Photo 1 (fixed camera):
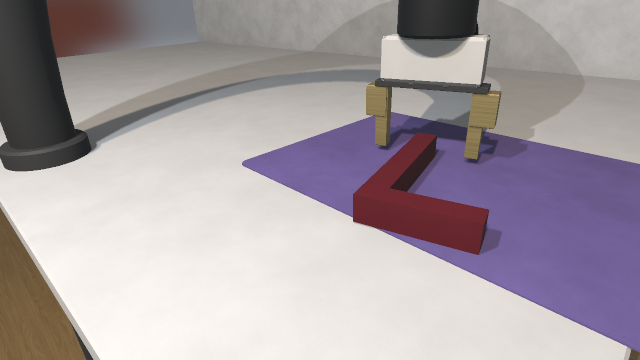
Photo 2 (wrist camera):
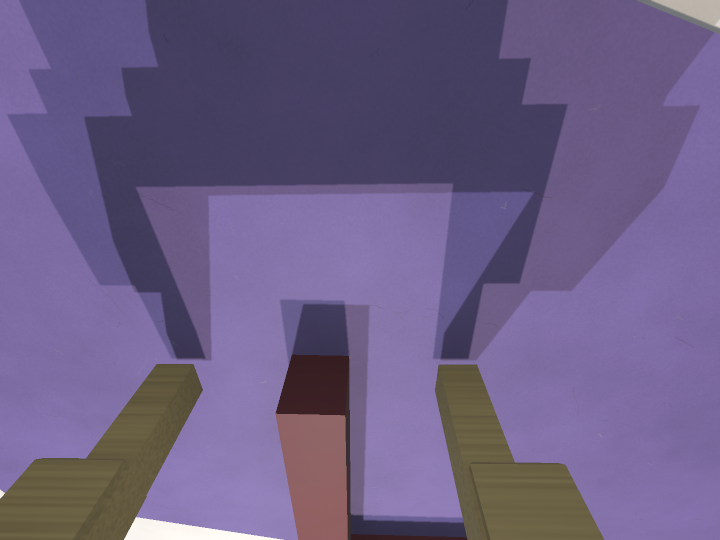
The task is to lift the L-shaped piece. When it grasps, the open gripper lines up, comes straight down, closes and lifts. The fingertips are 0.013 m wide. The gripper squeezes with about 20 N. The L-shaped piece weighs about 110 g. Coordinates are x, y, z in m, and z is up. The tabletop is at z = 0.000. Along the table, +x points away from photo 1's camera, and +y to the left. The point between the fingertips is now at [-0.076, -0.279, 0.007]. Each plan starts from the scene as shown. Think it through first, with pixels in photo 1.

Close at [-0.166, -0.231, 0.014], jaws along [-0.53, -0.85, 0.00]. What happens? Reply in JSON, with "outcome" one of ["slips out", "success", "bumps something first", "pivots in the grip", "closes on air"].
Open fingertips: [352, 172] and [443, 192]
Their height above the table: 0.014 m
Way in: clear.
The fingers overlap it by 0.011 m from their tips.
Width at the pads: 0.020 m
Once gripped, the pads press on it head-on.
Weight: about 110 g
Center of mass: [409, 184], 0.015 m horizontally from the middle of where it's gripped
The pads can hold that.
Answer: {"outcome": "success"}

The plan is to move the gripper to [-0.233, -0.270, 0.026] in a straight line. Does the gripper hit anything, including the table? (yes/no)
Path of the gripper's tip: [424, 149] to [470, 206]
Height above the table: 0.007 m to 0.026 m
After 0.070 m, a finger hits the L-shaped piece at [393, 155].
Answer: yes

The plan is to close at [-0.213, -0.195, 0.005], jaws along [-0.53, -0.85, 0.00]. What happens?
Open fingertips: [314, 207] and [412, 235]
Their height above the table: 0.005 m
Way in: a finger hits the L-shaped piece at [418, 208].
Answer: A finger hits the L-shaped piece on the way in.

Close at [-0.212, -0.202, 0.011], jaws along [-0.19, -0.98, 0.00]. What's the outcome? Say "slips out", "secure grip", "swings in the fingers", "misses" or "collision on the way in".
Open fingertips: [315, 209] and [425, 217]
Their height above the table: 0.011 m
Way in: a finger hits the L-shaped piece at [431, 197].
Answer: collision on the way in

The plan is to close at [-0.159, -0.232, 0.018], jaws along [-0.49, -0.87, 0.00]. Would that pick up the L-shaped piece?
Open fingertips: [352, 166] and [444, 183]
Their height above the table: 0.018 m
Way in: clear.
The fingers overlap it by 0.007 m from their tips.
Width at the pads: 0.020 m
Once gripped, the pads press on it head-on.
Weight: about 110 g
Center of mass: [409, 184], 0.016 m horizontally from the middle of where it's gripped
The pads can hold that.
Answer: Yes.

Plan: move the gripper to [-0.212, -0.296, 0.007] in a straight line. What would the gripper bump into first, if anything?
Path of the gripper's tip: [424, 149] to [491, 213]
Height above the table: 0.007 m to 0.007 m
After 0.052 m, a finger hits the L-shaped piece at [401, 148].
Answer: The L-shaped piece

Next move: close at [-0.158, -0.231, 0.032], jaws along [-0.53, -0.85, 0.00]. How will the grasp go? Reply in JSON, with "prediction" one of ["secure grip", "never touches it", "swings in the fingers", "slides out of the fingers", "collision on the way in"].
Open fingertips: [352, 151] and [444, 169]
Their height above the table: 0.032 m
Way in: clear.
Between the pads: nothing. They close 0.007 m short of it.
Answer: {"prediction": "never touches it"}

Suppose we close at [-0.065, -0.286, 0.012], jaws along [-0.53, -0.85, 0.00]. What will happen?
Open fingertips: [393, 137] and [468, 148]
Their height above the table: 0.012 m
Way in: clear.
Between the pads: nothing. They close 0.003 m to the side of it.
Answer: The fingers miss it, and close on air.
